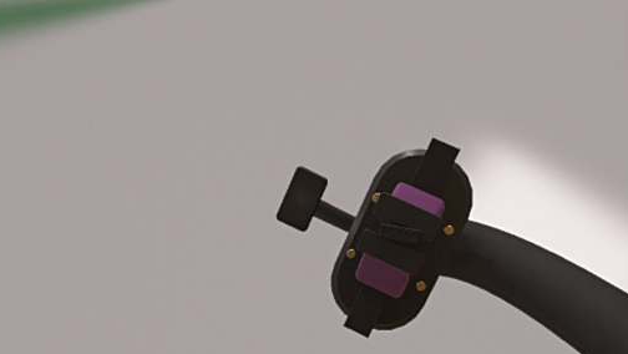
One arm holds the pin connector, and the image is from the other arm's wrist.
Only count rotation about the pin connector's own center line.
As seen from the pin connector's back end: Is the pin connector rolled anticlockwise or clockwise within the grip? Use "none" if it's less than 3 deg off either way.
Clockwise
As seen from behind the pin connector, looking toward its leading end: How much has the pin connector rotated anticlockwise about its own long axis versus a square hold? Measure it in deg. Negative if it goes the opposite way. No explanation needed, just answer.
-14
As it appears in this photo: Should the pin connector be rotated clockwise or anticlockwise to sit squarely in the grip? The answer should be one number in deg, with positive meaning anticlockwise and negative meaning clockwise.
-14
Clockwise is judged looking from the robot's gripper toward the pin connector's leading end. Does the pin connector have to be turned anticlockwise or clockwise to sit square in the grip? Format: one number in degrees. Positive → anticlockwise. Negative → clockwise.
14
